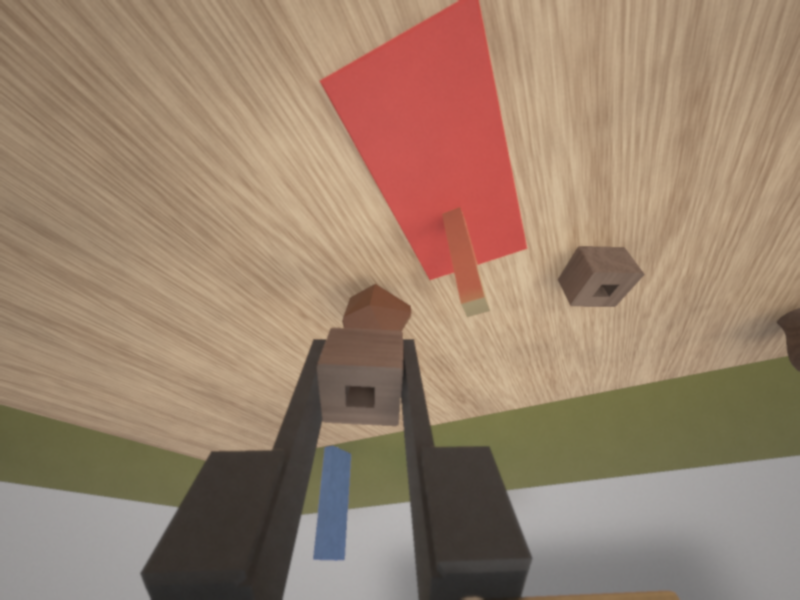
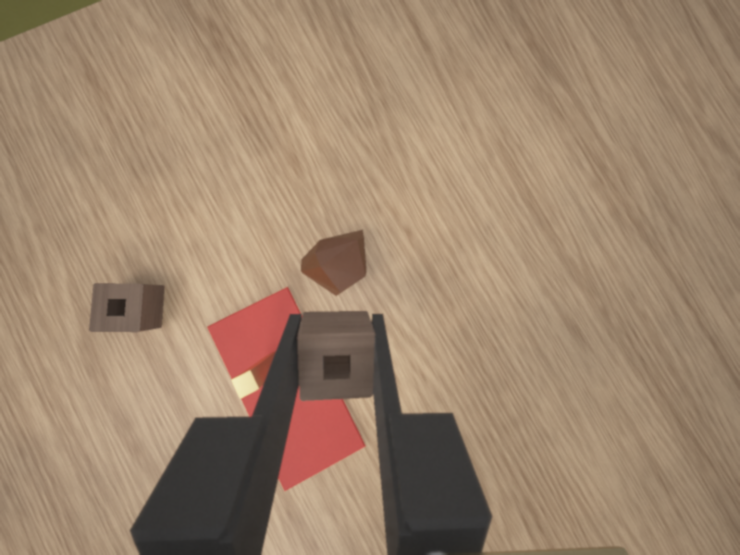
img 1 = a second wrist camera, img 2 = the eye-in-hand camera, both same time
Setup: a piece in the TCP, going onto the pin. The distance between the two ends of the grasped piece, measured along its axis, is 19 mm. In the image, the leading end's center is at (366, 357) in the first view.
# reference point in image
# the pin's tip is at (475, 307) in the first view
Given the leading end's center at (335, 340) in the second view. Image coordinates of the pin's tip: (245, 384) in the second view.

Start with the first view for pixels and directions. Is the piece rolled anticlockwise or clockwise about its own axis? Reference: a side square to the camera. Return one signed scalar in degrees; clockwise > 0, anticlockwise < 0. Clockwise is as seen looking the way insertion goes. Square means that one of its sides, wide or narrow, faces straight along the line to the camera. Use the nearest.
-7
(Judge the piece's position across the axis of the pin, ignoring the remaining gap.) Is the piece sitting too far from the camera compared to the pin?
Yes
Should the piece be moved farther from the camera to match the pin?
No
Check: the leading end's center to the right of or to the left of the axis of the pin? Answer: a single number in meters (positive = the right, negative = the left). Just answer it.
-0.0391
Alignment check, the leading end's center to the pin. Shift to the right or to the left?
right
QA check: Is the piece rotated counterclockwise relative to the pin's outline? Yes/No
No
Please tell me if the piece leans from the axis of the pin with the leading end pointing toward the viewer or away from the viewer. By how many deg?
away, 20°
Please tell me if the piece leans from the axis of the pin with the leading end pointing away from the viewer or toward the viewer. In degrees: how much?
away, 20°
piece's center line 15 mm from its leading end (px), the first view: (361, 388)
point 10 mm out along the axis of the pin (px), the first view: (481, 332)
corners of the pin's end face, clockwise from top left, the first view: (460, 304), (485, 297), (490, 311), (467, 317)
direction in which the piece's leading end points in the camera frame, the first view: [0.02, -0.48, 0.88]
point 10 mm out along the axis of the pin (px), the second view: (235, 392)
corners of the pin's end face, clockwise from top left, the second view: (231, 380), (250, 370), (258, 388), (240, 398)
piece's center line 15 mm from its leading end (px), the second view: (336, 361)
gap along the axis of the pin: 0.0079 m
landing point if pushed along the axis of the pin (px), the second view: (336, 337)
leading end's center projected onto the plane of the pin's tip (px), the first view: (367, 338)
